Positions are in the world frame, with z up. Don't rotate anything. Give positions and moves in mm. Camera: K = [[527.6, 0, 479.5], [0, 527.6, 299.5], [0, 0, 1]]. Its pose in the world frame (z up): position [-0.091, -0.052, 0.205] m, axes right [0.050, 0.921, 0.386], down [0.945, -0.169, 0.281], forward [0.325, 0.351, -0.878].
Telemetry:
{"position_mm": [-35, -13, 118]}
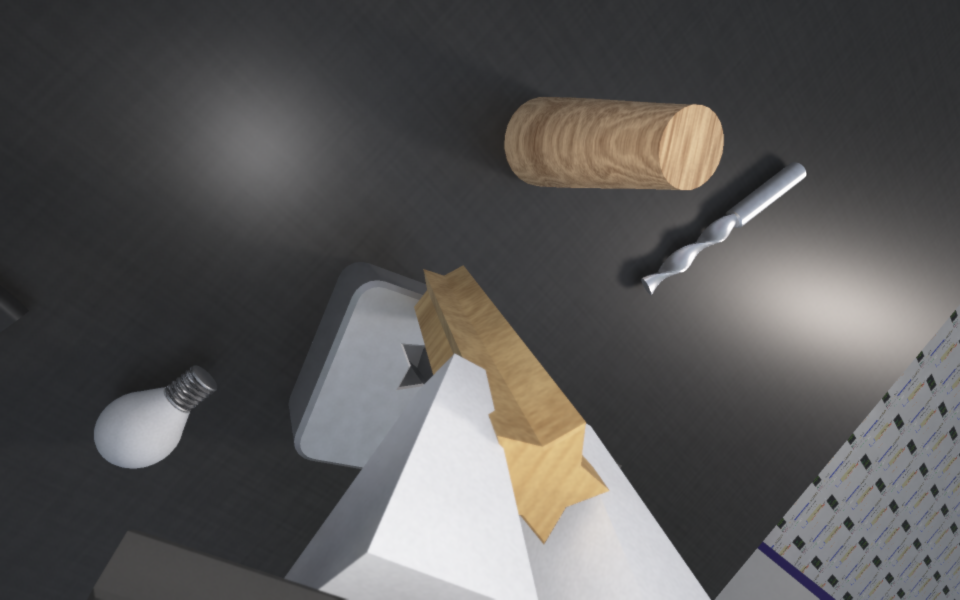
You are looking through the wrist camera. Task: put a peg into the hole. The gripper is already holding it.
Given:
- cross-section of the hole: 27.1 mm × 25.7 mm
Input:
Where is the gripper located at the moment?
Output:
[-35, -13, 118]

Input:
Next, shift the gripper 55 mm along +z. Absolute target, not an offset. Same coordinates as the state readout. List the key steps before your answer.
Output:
Now at [-35, -13, 118]
Move by [0, 0, 55]
x: -35 + 0 = -35
y: -13 + 0 = -13
z: 118 + 55 = 173
Answer: [-35, -13, 173]

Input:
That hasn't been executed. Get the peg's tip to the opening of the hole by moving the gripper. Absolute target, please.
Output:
[-7, -20, 116]
